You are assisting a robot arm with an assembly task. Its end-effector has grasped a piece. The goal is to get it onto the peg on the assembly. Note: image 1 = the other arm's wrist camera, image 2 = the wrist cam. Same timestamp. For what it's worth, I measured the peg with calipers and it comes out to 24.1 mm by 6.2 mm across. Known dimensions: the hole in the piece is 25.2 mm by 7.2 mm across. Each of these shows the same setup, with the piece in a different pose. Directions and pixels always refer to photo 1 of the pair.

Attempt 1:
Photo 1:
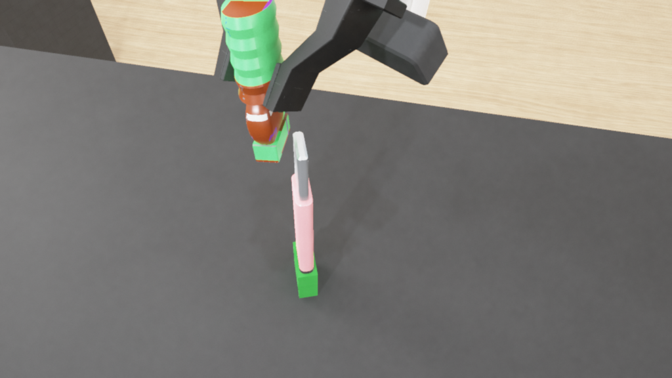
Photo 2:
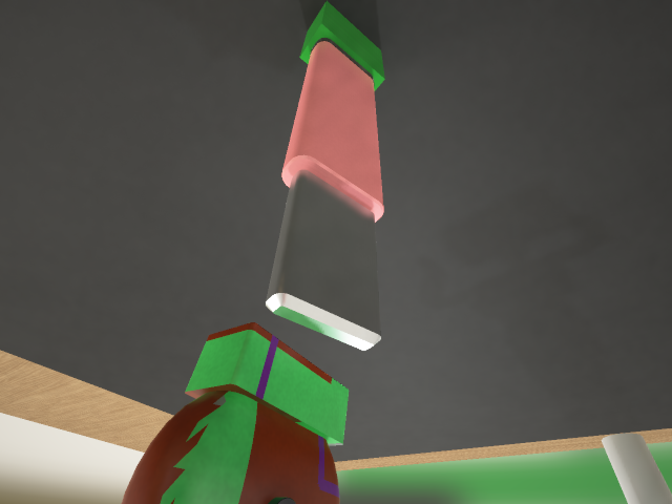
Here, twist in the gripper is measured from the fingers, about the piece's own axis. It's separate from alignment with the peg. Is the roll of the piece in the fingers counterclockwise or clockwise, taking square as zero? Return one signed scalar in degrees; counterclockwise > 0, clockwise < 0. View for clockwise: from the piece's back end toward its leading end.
31
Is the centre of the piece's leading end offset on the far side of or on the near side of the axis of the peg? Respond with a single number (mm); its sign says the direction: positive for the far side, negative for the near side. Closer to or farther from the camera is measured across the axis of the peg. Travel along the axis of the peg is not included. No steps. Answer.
-1
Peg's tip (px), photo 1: [300, 143]

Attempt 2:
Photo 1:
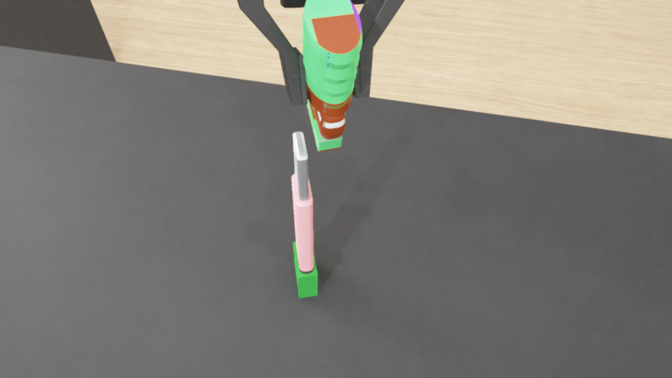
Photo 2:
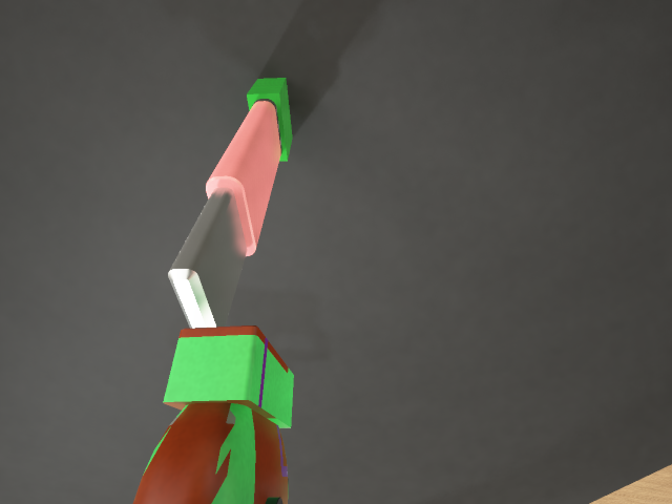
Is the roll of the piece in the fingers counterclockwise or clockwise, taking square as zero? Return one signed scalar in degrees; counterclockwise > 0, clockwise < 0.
2
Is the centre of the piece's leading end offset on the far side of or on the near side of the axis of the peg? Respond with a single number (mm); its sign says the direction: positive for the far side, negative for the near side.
2
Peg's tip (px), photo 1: [300, 143]

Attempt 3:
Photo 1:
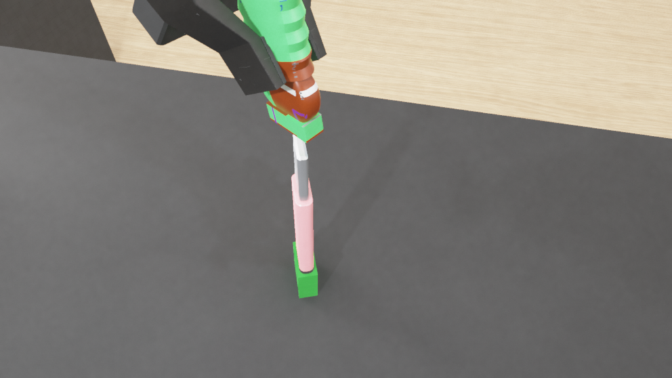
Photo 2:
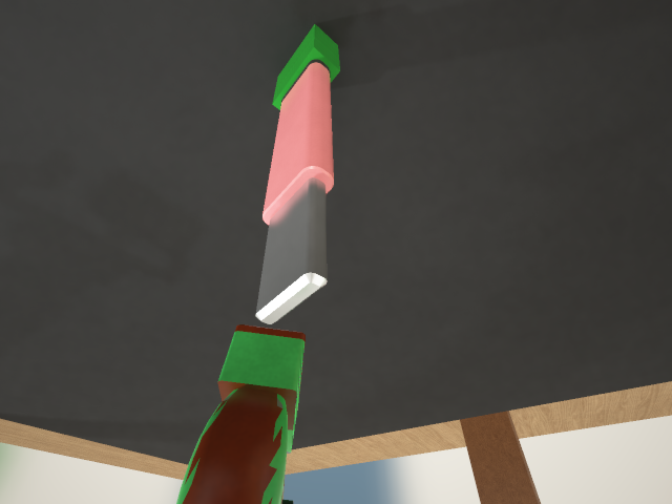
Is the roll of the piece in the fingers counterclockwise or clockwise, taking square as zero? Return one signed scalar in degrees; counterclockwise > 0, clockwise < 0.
-11
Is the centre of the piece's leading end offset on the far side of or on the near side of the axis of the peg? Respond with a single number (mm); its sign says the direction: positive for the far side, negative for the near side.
-2
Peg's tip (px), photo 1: [300, 143]

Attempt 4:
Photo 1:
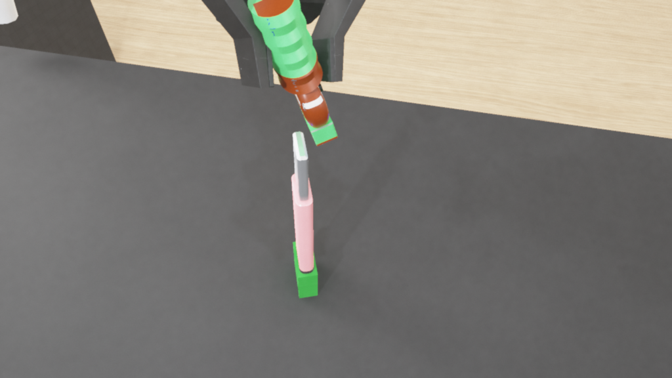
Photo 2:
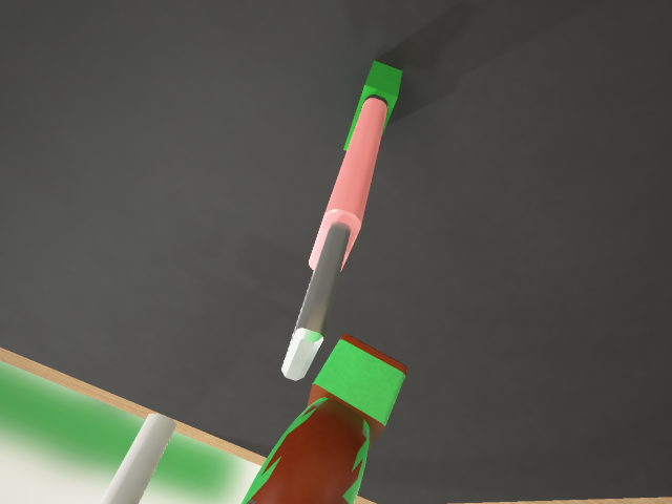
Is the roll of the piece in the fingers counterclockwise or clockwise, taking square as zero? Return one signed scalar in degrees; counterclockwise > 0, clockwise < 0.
-14
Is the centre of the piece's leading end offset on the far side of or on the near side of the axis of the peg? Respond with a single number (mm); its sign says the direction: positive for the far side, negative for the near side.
10
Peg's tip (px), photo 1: [300, 143]

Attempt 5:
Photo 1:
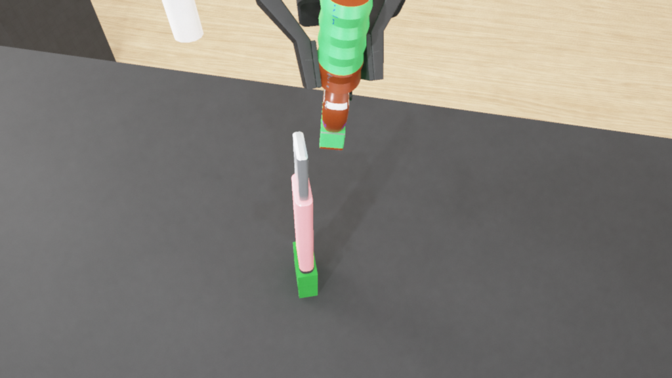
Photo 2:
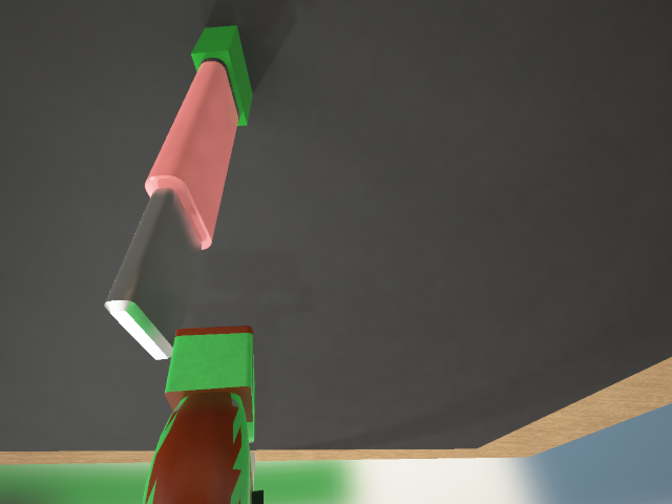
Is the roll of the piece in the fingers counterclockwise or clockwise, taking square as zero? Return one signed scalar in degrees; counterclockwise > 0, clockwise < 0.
-13
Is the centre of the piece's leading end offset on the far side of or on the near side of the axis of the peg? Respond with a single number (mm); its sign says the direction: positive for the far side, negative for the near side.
2
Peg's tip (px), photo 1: [300, 143]

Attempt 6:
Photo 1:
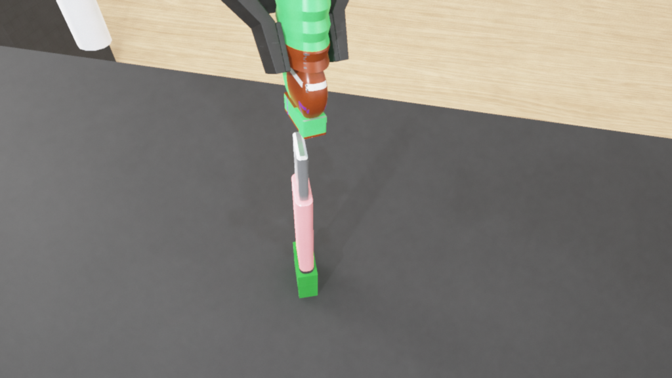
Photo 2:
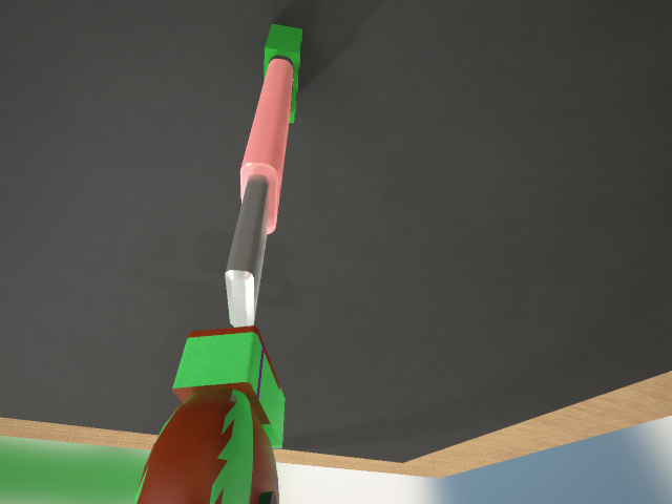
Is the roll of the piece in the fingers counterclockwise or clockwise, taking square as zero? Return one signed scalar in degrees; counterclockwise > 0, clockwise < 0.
0
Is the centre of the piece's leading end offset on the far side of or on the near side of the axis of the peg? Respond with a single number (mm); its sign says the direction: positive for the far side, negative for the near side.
0
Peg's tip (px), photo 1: [300, 143]
